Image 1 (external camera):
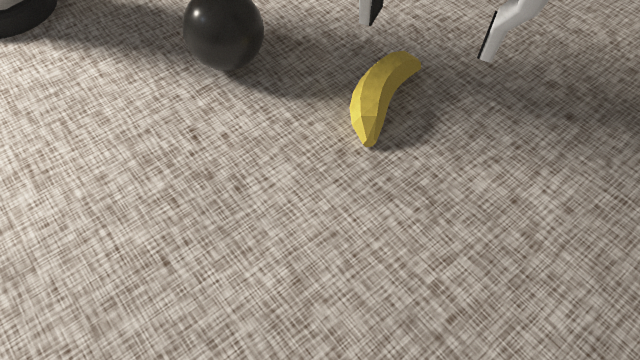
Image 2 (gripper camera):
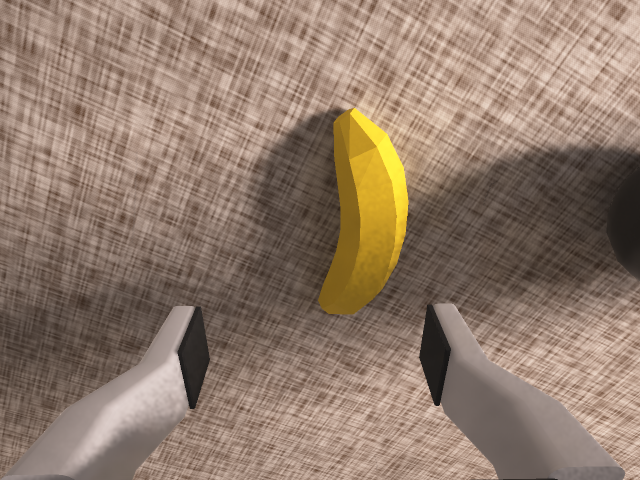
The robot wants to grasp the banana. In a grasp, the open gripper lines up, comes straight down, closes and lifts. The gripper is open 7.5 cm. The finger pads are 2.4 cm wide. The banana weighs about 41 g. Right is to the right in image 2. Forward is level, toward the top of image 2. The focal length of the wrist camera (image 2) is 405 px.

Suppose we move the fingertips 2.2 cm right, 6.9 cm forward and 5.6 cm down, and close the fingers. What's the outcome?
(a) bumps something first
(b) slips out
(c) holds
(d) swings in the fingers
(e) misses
b
